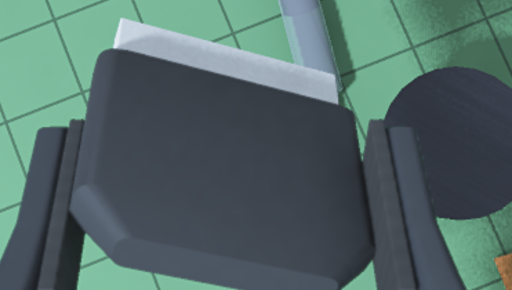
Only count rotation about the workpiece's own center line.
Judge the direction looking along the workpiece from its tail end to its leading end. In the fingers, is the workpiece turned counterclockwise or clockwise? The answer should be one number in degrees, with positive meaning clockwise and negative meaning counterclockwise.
18
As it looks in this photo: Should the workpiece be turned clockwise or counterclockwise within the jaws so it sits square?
counterclockwise
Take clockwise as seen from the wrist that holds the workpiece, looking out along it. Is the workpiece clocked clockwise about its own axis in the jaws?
yes
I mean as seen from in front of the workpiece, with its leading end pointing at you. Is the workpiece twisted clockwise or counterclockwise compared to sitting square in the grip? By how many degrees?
counterclockwise, 18°
